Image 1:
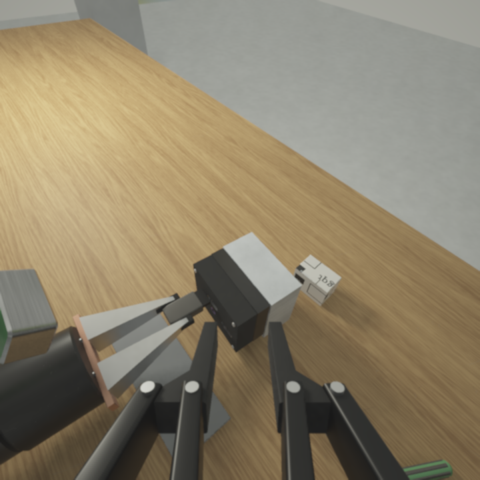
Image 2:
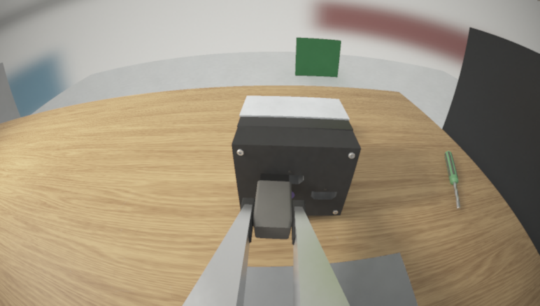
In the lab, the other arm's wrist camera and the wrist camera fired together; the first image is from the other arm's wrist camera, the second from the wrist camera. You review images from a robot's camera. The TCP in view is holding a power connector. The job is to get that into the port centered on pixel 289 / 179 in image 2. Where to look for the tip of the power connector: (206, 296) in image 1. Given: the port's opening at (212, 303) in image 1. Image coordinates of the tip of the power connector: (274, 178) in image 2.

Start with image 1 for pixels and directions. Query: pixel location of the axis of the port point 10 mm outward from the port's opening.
(204, 308)
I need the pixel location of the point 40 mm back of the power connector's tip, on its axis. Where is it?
(171, 316)
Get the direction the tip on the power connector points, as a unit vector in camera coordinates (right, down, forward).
[0.81, -0.41, 0.43]
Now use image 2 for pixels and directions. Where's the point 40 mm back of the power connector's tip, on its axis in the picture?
(272, 226)
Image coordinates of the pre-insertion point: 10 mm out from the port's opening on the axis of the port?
(289, 189)
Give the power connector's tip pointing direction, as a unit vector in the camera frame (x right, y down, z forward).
[0.05, -0.57, 0.82]
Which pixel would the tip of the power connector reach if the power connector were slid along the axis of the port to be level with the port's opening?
(274, 176)
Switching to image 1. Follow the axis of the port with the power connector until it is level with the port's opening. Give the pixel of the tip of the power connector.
(207, 295)
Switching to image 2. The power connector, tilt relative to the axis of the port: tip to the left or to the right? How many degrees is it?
Left, 0.6°
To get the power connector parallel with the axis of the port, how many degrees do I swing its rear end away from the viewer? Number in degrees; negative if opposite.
+1.5
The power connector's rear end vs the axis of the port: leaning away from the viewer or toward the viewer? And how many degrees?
Toward, 1.5°
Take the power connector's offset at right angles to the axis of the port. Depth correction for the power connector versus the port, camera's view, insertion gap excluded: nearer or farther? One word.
farther
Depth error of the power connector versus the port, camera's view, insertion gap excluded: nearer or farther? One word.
nearer
